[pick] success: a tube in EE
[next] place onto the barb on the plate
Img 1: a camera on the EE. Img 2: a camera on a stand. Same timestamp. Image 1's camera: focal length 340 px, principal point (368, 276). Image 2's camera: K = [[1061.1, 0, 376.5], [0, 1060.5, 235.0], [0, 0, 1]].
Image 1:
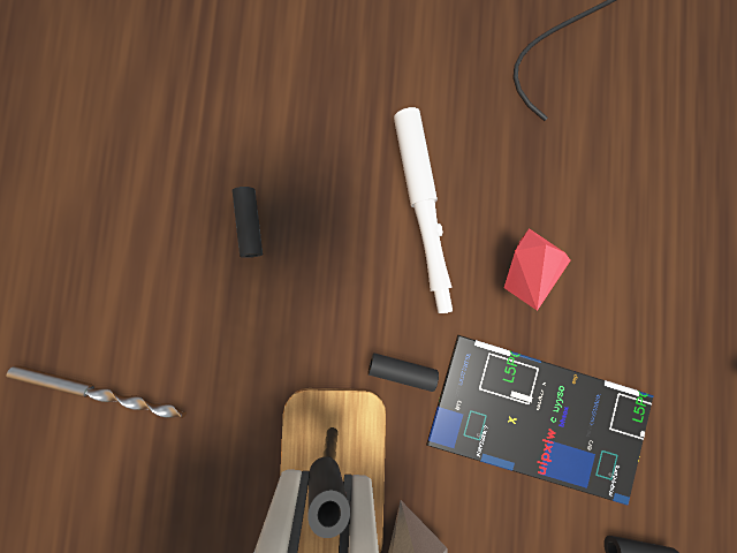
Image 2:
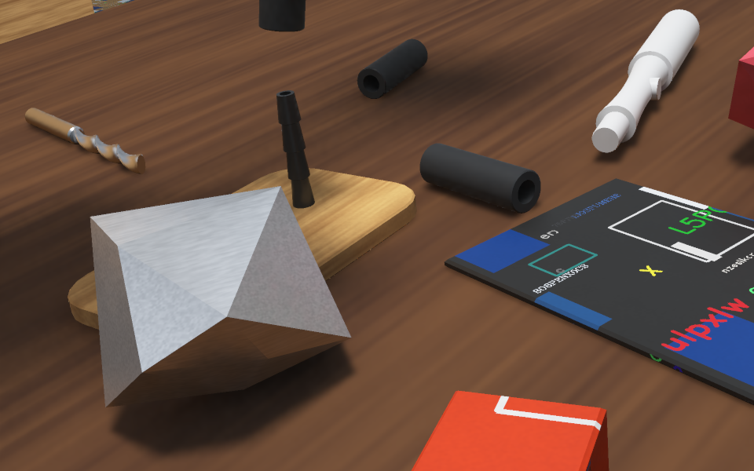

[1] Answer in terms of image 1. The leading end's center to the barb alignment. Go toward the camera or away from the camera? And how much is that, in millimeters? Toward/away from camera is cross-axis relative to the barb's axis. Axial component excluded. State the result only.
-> away, 3.1 mm
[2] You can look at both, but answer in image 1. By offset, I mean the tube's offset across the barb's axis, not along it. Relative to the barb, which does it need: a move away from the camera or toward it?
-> away
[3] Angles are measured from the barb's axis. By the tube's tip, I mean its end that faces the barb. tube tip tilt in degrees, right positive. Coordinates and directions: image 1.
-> -4.8
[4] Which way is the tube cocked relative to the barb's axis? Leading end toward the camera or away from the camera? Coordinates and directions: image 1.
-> away
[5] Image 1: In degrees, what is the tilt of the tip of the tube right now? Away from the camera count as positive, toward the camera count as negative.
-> +10.6°
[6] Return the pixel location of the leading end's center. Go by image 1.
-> (324, 473)
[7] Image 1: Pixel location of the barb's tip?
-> (328, 462)
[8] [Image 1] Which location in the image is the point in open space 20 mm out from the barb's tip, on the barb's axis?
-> (325, 492)
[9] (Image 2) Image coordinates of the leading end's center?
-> (281, 27)
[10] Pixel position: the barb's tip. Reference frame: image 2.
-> (285, 93)
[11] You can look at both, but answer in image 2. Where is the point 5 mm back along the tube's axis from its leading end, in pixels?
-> (282, 5)
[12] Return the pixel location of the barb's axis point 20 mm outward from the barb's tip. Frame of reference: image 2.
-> (270, 8)
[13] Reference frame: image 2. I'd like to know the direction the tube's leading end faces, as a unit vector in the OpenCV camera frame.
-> [-0.06, 0.93, 0.36]
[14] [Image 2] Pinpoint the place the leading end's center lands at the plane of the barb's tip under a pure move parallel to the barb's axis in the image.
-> (291, 88)
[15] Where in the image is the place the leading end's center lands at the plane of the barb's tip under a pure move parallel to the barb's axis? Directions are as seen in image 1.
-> (327, 453)
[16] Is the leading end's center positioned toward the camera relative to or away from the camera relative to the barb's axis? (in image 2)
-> away
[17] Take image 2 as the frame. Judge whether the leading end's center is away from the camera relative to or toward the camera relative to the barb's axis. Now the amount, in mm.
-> away, 2.8 mm
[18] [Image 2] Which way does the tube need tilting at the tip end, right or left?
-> Right
